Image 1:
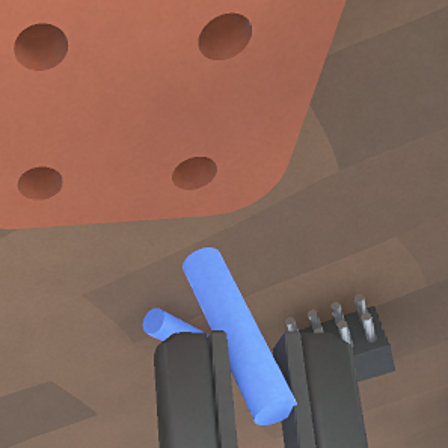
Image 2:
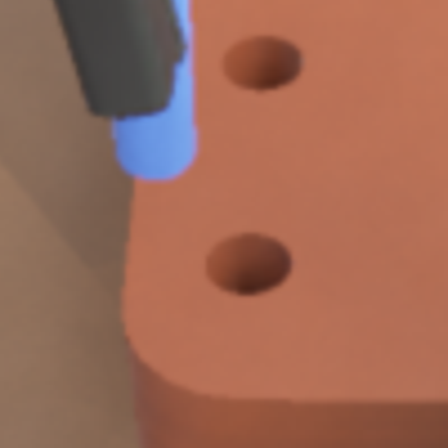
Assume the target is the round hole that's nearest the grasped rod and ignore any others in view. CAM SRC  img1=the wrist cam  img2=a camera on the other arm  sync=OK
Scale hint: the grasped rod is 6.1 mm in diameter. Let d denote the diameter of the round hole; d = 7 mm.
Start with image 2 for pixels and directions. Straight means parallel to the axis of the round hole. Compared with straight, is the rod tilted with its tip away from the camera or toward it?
It's tilted with its tip away from the camera.
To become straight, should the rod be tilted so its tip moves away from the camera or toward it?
It should be tilted so its tip moves toward the camera.
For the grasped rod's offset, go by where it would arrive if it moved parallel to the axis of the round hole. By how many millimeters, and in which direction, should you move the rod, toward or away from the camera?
1.0 mm toward the camera
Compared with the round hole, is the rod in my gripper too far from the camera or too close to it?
It's too far from the camera.
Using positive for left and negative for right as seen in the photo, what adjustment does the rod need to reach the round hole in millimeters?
-6.6 mm
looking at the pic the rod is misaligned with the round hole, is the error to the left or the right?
to the left
